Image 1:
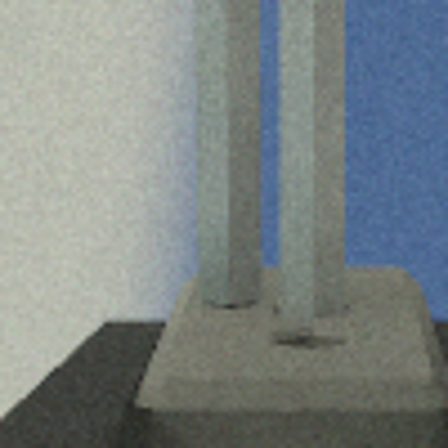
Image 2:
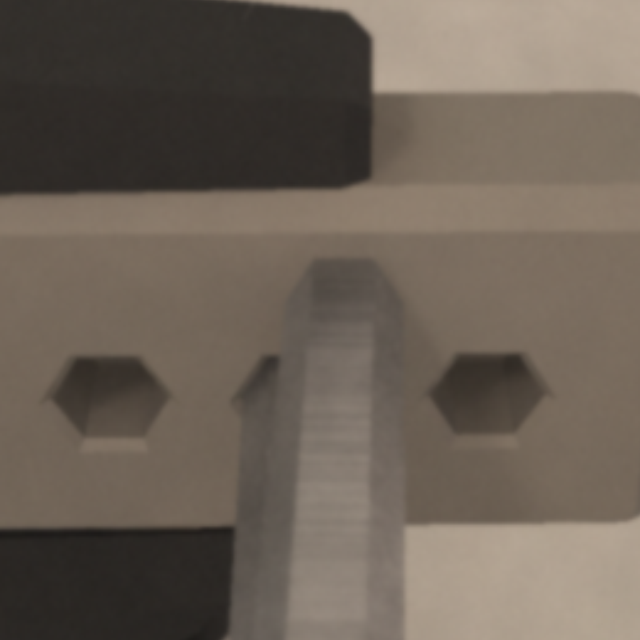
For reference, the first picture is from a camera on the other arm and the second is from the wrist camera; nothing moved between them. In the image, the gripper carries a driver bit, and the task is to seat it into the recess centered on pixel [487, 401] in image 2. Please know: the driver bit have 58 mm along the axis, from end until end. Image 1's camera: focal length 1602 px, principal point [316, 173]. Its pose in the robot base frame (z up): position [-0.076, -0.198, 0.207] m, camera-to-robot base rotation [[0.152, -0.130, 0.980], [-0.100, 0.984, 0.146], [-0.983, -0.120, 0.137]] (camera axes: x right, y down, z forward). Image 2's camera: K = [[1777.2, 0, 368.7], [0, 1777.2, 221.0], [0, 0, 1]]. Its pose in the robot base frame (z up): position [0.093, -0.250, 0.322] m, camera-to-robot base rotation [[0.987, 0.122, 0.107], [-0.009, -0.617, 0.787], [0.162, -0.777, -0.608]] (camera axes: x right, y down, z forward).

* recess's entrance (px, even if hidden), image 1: [312, 285]
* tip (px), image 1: [231, 300]
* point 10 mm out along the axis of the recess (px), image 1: [312, 205]
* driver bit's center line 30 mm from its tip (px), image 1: [228, 45]
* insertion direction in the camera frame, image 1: [0.00, 0.99, 0.13]
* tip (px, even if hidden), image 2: [344, 297]
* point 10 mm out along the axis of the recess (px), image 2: [499, 491]
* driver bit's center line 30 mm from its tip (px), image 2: [330, 601]
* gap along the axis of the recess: 0.3 mm
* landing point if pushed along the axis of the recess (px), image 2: [344, 295]
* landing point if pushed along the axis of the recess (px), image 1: [231, 303]
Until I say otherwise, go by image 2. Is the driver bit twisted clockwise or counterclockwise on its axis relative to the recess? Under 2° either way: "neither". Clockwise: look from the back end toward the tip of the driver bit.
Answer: neither
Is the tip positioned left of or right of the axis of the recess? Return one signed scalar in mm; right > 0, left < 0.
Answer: -9.7
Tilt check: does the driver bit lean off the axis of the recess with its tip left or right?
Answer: right
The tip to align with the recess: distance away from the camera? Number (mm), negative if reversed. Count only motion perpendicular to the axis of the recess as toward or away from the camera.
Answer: 10.5
